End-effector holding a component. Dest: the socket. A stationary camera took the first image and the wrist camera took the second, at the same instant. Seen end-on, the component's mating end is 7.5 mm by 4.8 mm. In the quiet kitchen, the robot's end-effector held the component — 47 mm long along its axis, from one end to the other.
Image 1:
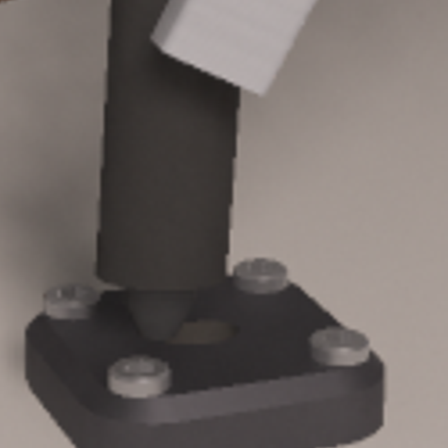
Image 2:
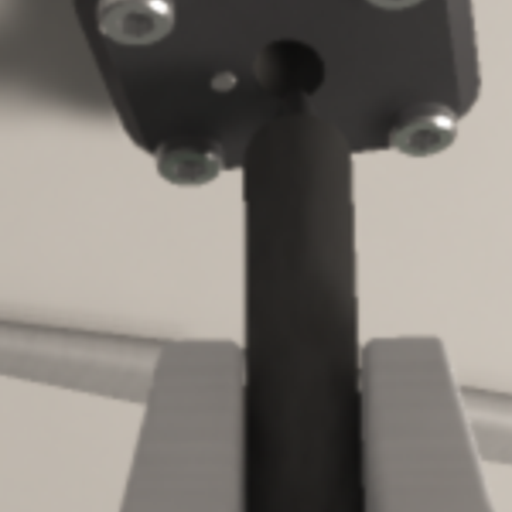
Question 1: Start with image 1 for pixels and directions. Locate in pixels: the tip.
[157, 335]

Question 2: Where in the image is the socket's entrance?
[199, 332]

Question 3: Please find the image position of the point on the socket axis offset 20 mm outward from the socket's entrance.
[200, 147]

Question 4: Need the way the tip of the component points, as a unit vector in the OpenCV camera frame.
[-0.08, 0.94, 0.32]

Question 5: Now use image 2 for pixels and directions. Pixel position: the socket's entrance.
[289, 70]

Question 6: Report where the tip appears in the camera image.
[296, 104]

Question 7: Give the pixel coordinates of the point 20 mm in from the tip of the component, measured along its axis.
[300, 299]

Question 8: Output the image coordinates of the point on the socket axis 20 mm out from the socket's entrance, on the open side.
[302, 277]

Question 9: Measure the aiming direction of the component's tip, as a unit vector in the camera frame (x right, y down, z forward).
[0.00, -0.87, 0.49]

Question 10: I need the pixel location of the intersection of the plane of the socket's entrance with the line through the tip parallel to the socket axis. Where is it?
[296, 101]

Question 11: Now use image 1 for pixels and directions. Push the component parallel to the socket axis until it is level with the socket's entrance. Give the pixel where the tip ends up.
[157, 338]

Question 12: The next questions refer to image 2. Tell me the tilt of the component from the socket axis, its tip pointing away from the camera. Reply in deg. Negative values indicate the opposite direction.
4.0

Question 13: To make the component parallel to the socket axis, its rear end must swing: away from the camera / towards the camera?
Away

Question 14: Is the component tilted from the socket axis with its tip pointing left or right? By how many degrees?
1.8° right

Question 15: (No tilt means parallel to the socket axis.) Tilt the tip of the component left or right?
Left

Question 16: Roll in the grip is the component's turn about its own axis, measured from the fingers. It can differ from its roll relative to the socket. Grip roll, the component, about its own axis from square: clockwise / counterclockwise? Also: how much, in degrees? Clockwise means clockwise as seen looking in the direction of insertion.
0.0°

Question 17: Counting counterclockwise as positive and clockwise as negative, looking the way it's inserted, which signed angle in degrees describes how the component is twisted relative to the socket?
-8.7°

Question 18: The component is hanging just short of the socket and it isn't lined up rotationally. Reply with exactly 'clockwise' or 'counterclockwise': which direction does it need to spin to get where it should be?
counterclockwise

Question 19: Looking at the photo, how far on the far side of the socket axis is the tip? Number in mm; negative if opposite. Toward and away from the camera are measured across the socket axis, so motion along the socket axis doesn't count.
5

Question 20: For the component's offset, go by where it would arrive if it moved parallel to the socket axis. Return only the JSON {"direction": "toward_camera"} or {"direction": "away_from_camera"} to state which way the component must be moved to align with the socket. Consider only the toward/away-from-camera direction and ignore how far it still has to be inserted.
{"direction": "toward_camera"}
